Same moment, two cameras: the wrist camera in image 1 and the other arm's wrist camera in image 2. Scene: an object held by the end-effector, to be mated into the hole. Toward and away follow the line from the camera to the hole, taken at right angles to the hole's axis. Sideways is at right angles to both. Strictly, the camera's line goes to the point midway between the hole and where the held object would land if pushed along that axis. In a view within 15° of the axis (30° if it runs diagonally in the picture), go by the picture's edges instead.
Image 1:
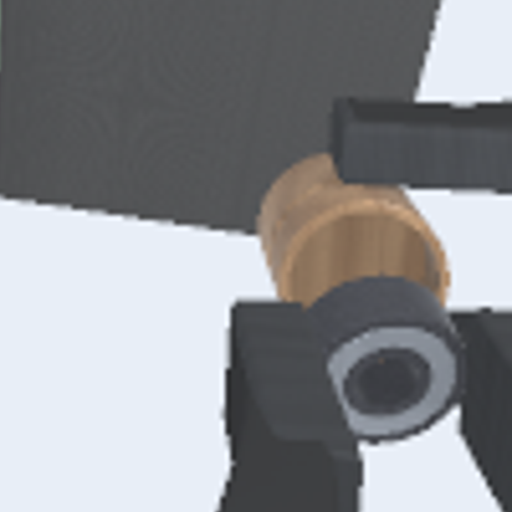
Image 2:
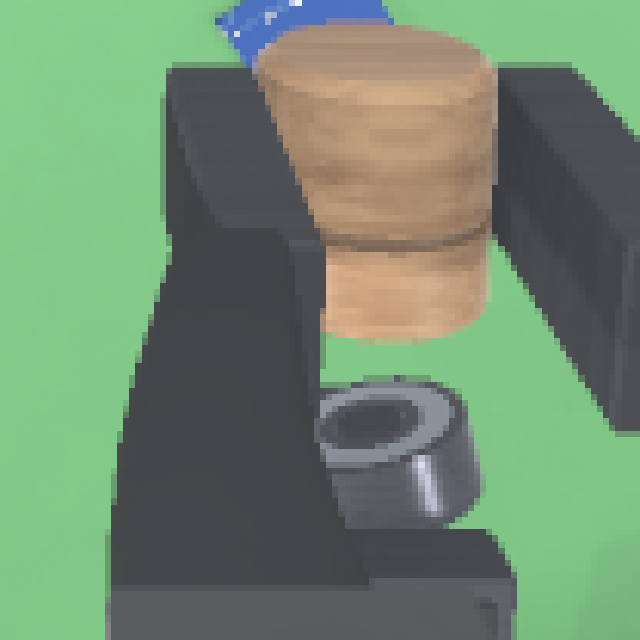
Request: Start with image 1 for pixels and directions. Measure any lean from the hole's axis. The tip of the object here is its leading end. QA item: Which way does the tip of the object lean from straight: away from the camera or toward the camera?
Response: The tip leans 16° toward the camera.
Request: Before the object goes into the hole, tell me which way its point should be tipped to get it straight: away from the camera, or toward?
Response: Away
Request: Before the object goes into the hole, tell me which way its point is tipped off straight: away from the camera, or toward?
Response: Toward
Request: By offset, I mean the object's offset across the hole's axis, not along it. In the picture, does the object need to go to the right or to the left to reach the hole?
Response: It needs to go to the right.
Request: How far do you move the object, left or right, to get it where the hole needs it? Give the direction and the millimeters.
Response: 2.4 mm right
